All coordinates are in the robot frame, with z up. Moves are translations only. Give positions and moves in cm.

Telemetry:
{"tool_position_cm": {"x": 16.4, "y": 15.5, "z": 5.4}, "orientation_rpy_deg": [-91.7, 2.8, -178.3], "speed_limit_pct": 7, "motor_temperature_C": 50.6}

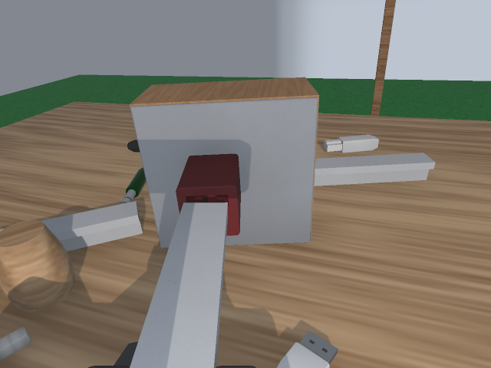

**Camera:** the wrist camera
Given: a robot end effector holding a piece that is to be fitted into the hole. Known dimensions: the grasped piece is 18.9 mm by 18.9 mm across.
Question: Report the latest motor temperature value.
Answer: 50.6 C
